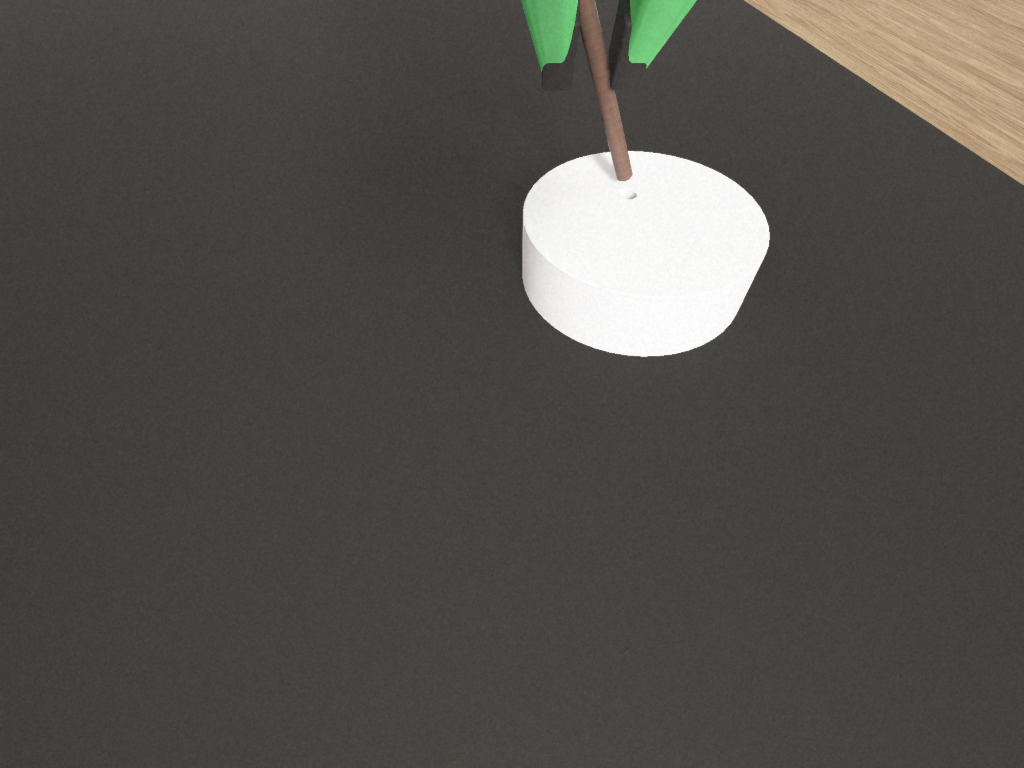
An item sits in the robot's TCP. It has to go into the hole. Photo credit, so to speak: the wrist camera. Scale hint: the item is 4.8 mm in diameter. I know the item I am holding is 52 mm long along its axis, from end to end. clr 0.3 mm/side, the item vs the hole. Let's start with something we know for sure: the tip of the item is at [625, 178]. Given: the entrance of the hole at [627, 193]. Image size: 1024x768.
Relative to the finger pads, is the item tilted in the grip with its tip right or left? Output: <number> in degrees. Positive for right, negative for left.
21
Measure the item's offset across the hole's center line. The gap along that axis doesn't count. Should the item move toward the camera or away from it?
toward
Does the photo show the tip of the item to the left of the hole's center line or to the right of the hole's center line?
left
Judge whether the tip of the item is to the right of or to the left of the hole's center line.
left
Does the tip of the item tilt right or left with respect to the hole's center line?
right
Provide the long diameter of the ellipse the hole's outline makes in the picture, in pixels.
18
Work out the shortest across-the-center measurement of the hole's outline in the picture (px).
10
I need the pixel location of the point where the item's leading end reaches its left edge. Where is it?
[620, 179]
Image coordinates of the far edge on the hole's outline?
[628, 188]
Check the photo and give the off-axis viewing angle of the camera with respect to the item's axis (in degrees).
58
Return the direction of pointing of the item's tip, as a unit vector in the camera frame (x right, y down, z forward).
[0.36, 0.57, 0.74]
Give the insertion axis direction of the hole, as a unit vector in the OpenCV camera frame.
[0.00, 0.61, 0.79]
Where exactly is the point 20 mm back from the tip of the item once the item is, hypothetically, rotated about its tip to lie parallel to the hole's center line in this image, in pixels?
[638, 108]
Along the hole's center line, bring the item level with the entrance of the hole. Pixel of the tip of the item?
[623, 187]
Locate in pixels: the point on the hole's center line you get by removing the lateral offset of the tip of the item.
[629, 184]
